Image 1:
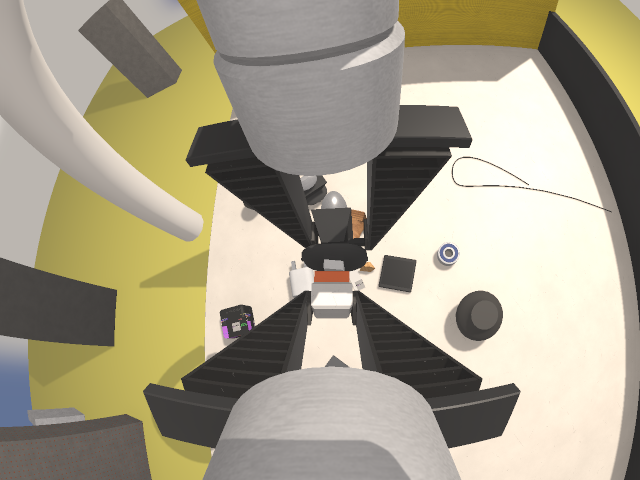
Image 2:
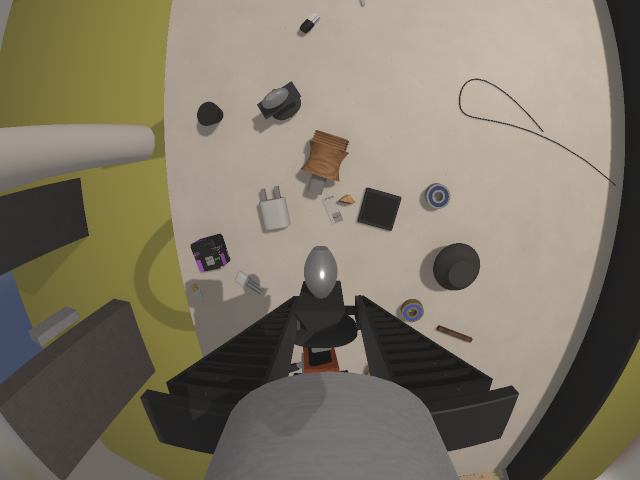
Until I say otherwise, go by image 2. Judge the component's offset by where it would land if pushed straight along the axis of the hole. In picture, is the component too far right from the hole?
Yes
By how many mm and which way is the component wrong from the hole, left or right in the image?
1.7 mm right
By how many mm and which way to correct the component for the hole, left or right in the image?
1.7 mm left
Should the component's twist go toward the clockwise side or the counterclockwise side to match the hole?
counterclockwise
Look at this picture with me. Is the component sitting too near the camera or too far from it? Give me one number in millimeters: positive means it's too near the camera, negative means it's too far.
-5.9 mm
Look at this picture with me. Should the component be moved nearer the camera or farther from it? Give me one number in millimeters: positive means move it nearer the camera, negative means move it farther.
+5.9 mm
